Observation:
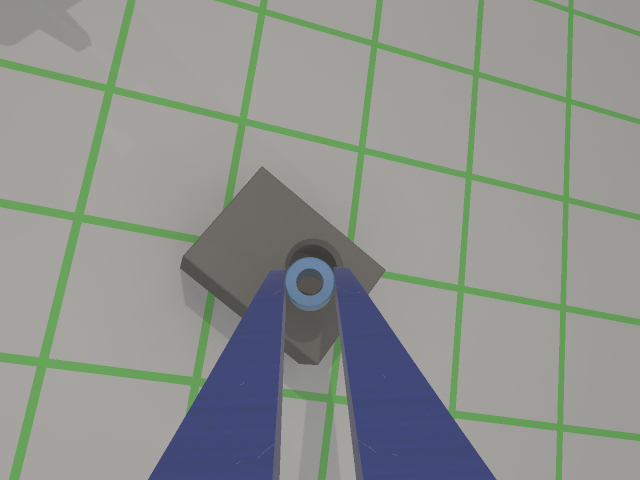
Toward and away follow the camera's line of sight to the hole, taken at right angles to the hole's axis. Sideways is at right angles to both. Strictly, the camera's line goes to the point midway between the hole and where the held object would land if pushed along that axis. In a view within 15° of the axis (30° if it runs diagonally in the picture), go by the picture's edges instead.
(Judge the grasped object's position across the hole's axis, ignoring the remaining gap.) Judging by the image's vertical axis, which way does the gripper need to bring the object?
Up

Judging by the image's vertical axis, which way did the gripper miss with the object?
Down

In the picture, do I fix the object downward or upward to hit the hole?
Fix it upward in the picture.

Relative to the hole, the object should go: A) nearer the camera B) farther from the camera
B

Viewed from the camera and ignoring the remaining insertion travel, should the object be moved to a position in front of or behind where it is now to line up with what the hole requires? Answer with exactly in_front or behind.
behind

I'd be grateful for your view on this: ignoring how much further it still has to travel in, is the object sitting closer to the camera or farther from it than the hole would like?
closer

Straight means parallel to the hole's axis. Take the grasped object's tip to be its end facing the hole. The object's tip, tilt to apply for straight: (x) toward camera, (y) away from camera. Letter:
x

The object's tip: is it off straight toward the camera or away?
Away, by 14°.

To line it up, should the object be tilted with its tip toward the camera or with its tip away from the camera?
Tilt it 14° with its tip toward the camera.
